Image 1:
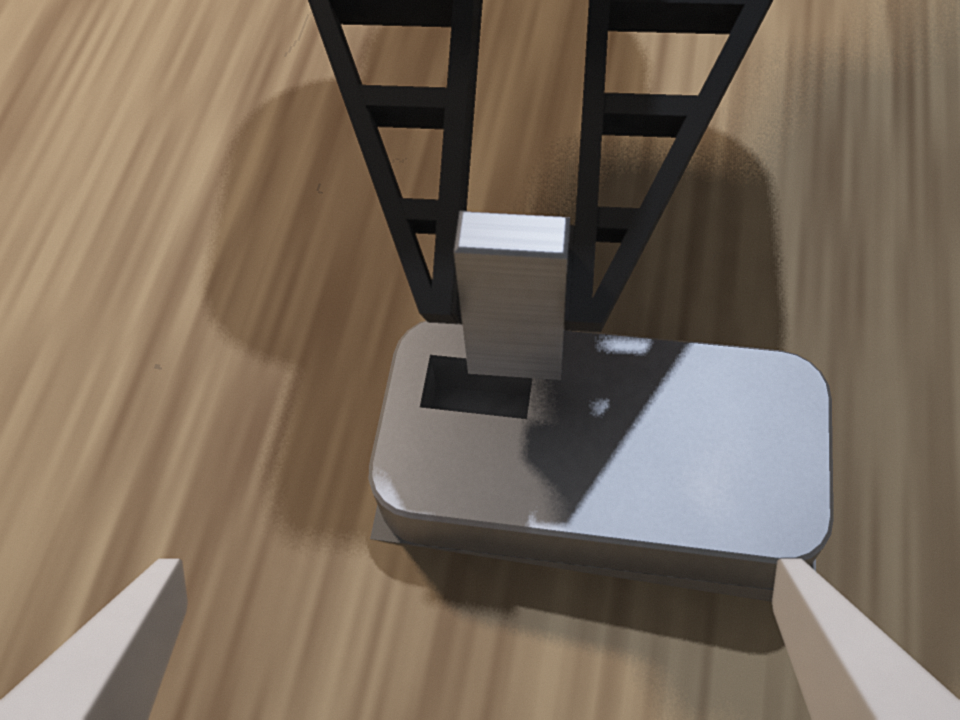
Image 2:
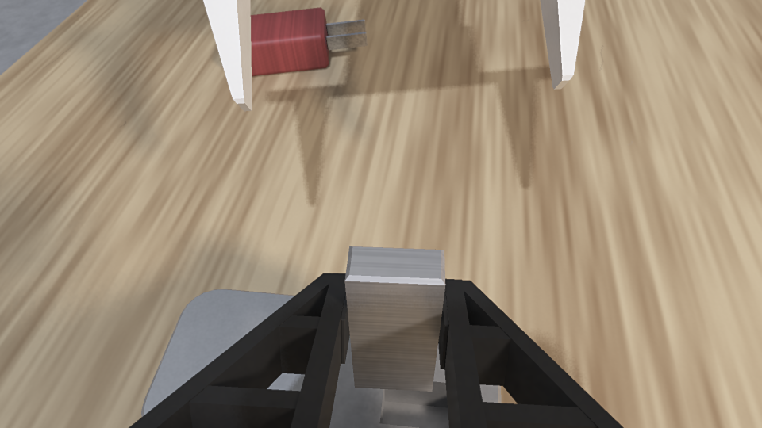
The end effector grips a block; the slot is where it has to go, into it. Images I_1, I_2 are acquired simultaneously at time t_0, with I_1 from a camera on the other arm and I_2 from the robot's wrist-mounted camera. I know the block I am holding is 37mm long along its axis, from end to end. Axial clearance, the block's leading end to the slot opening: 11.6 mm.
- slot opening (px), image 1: (477, 386)
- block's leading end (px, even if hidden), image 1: (516, 360)
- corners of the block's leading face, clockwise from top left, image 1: (476, 342), (559, 348), (556, 378), (472, 372)
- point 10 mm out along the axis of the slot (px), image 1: (473, 359)
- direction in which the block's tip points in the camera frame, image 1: [0.04, 0.48, 0.87]
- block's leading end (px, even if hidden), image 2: (394, 374)
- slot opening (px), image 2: (426, 403)
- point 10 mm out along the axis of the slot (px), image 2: (429, 382)
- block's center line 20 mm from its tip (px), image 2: (394, 321)
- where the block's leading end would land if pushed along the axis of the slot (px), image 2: (392, 399)
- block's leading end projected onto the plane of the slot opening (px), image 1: (517, 391)

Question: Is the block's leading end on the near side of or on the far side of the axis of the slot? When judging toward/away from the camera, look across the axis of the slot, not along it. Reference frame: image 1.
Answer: near side

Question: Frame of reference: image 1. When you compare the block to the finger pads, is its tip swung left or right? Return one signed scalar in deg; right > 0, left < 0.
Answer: -1

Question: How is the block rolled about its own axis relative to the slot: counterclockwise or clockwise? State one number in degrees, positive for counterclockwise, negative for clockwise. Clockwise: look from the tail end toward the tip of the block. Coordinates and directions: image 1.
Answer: 3

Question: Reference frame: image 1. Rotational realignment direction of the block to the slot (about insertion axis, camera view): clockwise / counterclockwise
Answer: clockwise

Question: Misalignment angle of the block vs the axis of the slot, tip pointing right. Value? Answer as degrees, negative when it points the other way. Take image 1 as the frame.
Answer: -1
